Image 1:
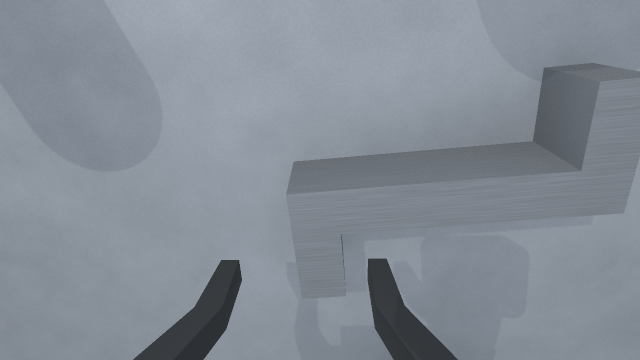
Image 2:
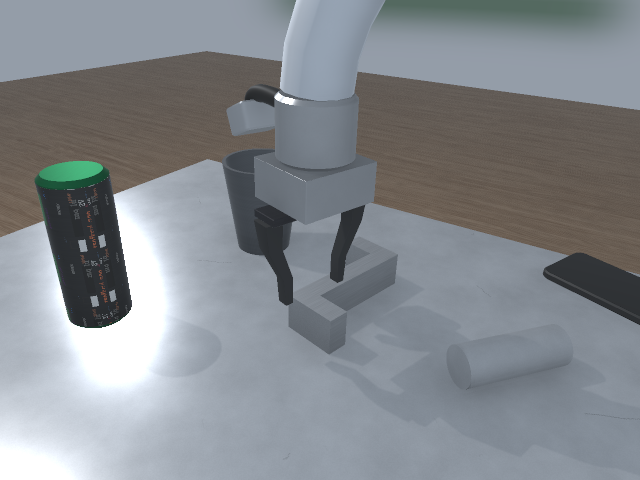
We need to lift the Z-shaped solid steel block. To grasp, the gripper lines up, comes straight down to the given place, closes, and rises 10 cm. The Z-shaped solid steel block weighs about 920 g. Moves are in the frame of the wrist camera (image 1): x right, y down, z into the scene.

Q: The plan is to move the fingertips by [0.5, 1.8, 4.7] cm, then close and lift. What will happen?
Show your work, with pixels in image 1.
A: Open fingertips: [270, 283] and [364, 282]
Their height above the table: 1.2 cm
Way in: clear.
Between the pads: nothing. They close 0.4 cm to the side of it.
Answer: The fingers miss it, and close on air.
